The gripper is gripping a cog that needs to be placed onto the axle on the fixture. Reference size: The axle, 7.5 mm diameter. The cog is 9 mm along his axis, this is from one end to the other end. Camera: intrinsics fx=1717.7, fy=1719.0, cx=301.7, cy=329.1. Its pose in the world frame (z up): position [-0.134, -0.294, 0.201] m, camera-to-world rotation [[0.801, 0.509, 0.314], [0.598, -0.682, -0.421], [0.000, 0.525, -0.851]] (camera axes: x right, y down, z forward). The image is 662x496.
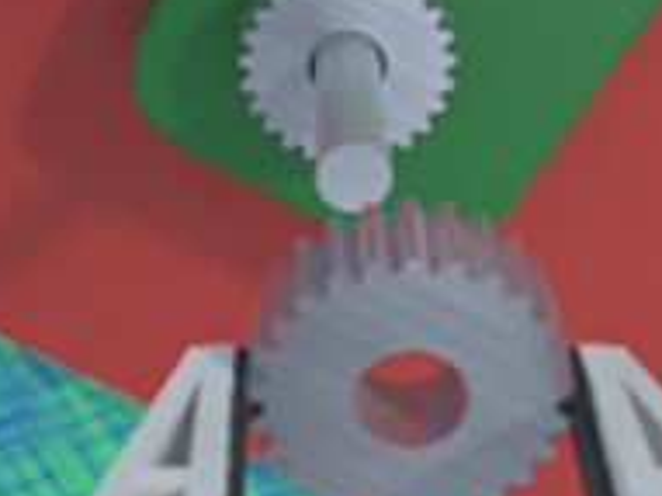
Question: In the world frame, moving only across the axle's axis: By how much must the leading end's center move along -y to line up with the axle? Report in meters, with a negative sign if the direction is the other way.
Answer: 0.0057

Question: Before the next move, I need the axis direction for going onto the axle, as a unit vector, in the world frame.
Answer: [0.00, 0.00, -1.00]

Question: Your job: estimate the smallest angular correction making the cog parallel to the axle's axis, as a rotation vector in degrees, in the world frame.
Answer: [0, 0, 0]

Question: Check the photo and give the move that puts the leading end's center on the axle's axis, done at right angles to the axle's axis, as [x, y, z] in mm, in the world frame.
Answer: [0.5, -5.7, 0.0]

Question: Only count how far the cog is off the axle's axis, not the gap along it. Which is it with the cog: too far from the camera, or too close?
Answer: Too close to the camera, 4.6 mm.

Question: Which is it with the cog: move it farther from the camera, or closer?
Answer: Move it farther from the camera, 4.6 mm.

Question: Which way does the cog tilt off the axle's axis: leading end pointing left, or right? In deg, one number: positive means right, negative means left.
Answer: 0.0
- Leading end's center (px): (404, 335)
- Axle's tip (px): (354, 178)
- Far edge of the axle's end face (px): (356, 211)
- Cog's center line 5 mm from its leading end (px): (407, 369)
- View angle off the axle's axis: 26.7°
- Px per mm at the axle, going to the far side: 9.0
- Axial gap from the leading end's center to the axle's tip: 0.0375 m
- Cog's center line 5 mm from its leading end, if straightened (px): (407, 369)
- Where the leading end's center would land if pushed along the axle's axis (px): (385, 133)
